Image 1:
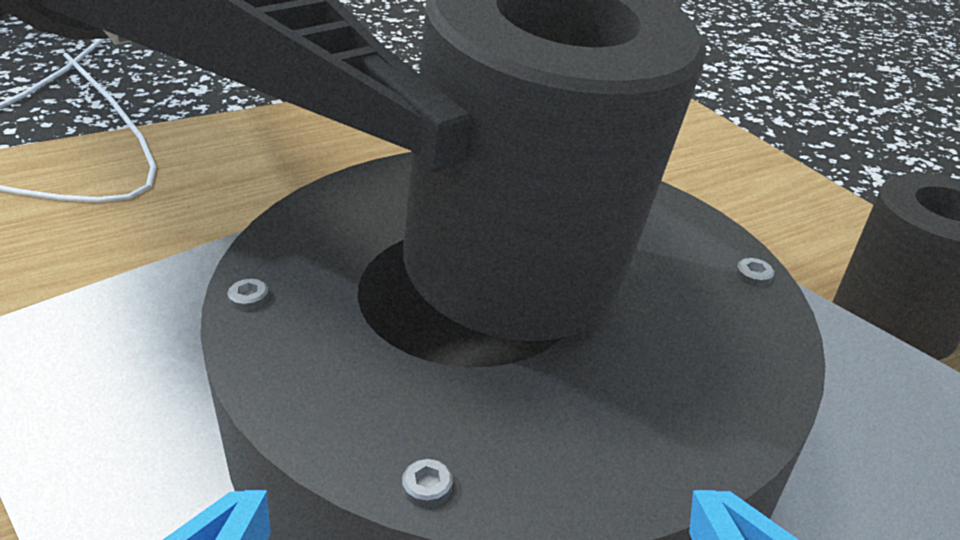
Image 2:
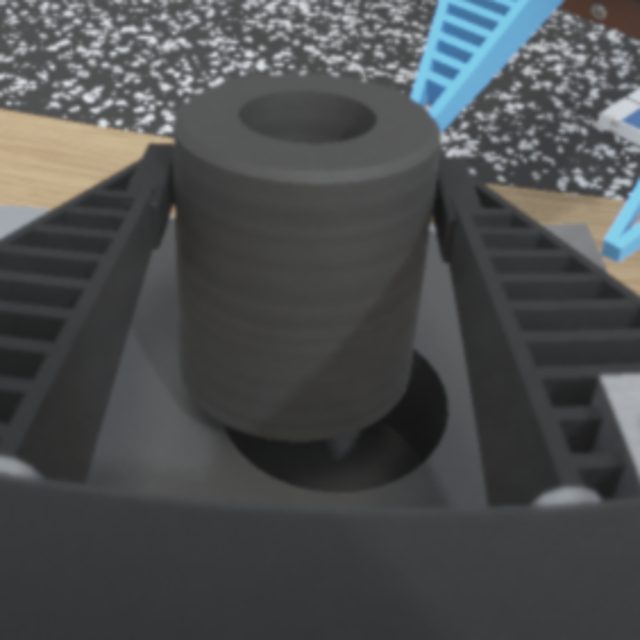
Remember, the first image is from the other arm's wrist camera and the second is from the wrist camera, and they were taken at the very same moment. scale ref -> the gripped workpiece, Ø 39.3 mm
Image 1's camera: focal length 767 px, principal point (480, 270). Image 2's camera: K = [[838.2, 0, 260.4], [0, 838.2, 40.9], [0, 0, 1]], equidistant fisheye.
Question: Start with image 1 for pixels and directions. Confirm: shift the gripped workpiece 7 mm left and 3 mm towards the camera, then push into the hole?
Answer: Not yet. Swing the gripped workpiece's tail end 5° left and 6° away from the camera, pivoting on its bottom. Then make that move, and guide it straight in.

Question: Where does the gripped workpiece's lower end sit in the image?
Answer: (513, 258)

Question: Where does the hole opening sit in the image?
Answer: (469, 290)

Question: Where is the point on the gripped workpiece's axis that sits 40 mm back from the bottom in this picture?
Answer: (559, 51)

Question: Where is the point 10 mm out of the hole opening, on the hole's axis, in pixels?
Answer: (471, 244)

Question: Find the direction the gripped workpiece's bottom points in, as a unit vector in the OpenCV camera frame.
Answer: [-0.14, 0.73, 0.67]

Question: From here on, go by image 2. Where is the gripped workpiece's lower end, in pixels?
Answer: (294, 362)

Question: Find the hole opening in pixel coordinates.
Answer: (334, 400)

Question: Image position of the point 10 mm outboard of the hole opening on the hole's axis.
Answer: (338, 361)

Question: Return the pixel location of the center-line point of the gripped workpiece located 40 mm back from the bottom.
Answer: (306, 152)

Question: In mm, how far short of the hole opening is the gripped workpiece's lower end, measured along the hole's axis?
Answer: 6 mm

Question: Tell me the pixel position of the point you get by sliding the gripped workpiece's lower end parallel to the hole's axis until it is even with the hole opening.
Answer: (293, 384)

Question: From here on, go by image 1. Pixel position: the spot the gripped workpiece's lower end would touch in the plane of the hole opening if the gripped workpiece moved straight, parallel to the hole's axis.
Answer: (510, 284)

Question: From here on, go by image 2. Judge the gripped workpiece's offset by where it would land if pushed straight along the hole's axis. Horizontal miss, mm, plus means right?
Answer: -7 mm

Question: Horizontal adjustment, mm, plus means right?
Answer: 7 mm
